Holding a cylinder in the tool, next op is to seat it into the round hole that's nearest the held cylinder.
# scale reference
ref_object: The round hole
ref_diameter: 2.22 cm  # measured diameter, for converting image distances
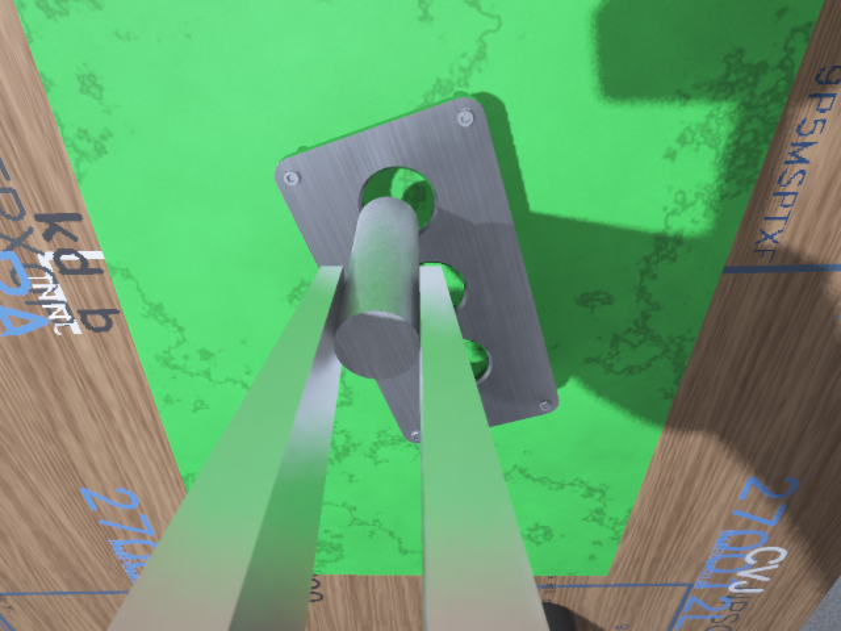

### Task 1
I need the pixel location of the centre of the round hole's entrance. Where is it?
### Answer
(398, 205)
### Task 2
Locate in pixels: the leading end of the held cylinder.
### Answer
(388, 225)
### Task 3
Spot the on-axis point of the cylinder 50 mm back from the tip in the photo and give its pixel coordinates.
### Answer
(379, 324)
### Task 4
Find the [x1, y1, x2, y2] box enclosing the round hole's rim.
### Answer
[361, 169, 434, 238]
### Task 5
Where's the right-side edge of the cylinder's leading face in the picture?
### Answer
(418, 227)
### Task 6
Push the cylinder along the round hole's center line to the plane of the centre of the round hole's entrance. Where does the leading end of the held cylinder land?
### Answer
(389, 213)
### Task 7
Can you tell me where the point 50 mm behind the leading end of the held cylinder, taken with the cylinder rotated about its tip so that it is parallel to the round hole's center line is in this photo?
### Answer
(379, 324)
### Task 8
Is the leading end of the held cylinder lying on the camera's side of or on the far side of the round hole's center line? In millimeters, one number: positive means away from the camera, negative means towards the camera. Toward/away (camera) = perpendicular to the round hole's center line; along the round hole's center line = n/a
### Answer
+3.1
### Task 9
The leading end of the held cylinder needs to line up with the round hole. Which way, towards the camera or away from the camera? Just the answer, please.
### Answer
Towards
